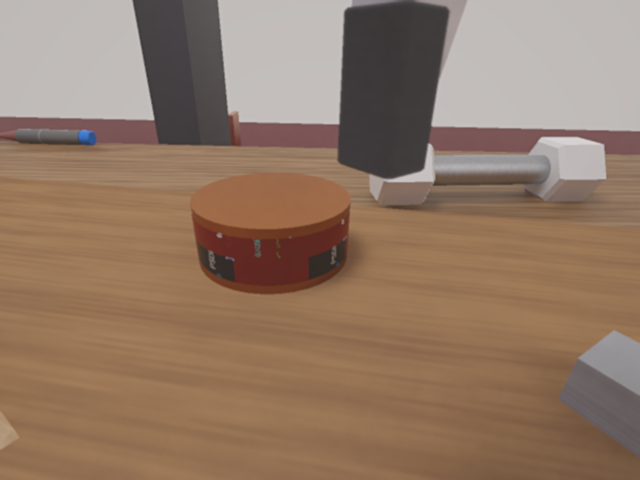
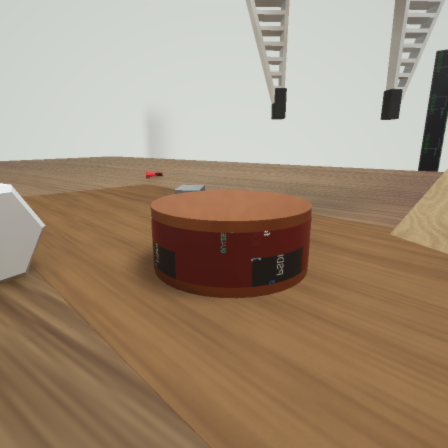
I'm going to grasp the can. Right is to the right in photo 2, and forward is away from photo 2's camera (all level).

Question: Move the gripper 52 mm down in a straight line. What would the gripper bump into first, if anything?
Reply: Nothing
